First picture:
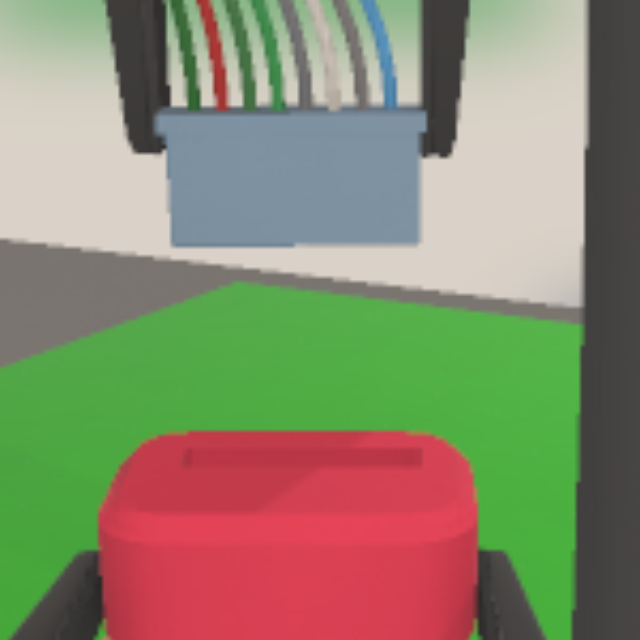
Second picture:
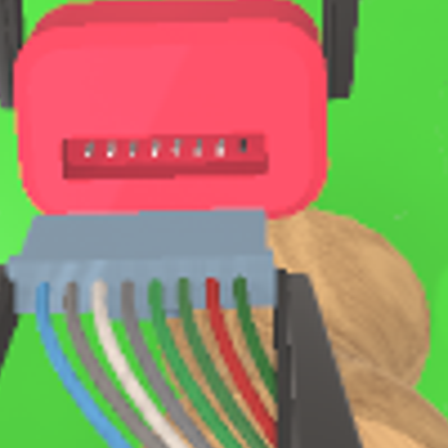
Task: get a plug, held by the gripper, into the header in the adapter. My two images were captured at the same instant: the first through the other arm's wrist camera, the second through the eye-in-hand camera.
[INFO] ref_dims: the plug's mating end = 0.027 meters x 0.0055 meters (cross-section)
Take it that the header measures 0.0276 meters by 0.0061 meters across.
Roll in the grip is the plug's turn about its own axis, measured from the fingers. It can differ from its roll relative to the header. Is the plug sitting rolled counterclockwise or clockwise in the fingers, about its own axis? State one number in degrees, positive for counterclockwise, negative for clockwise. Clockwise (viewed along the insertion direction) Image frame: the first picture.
3
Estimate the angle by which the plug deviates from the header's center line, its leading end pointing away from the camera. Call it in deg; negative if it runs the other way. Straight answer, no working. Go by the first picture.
0
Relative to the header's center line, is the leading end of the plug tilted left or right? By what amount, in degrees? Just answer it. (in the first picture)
Right, 1 degree
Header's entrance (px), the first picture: (301, 457)
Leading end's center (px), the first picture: (297, 240)
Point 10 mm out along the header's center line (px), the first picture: (300, 376)
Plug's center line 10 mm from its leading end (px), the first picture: (294, 150)
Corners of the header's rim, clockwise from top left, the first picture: (186, 447), (419, 447), (420, 467), (179, 467)
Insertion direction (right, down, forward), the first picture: [0.00, 0.94, 0.34]
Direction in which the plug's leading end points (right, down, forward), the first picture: [0.01, 0.94, 0.34]
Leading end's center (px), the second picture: (150, 232)
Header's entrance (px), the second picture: (164, 156)
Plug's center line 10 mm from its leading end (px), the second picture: (144, 268)
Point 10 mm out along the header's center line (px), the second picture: (159, 183)
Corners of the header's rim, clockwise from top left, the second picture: (59, 138), (267, 132), (268, 175), (63, 181)
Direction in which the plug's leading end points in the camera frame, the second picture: [0.01, -0.27, 0.96]
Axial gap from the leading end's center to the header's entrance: 25.9 mm
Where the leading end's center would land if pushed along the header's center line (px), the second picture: (164, 156)
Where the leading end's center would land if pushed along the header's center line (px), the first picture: (301, 457)
